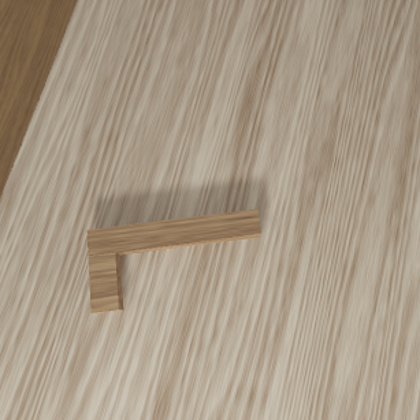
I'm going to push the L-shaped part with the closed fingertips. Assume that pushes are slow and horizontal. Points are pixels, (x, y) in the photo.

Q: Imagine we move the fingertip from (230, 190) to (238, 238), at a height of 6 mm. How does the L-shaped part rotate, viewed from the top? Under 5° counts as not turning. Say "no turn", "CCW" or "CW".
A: CW
